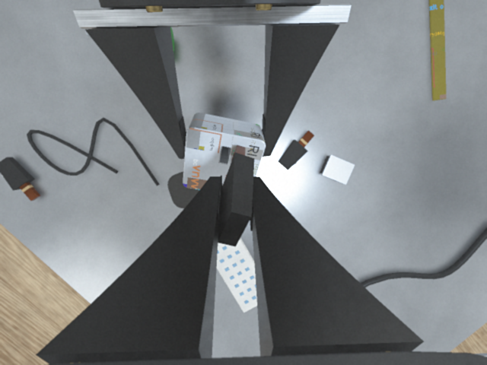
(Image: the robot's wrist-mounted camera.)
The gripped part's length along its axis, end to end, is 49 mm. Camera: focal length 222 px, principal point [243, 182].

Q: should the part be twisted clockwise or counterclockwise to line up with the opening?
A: counterclockwise
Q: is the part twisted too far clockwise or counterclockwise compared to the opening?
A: clockwise
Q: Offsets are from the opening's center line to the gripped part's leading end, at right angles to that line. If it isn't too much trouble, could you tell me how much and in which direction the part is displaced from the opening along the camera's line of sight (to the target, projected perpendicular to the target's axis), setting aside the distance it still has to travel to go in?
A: 2.2 mm toward the camera
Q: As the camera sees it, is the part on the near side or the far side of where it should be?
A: the near side
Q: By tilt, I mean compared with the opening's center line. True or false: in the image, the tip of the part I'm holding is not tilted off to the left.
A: True
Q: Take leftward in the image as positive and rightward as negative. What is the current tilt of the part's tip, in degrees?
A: -2°
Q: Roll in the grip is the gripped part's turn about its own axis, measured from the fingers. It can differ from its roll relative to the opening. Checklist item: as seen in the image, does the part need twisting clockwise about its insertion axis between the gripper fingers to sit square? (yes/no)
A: No
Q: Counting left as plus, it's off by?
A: -6.5 mm
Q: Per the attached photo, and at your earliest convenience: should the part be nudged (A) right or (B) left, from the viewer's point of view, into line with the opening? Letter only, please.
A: B
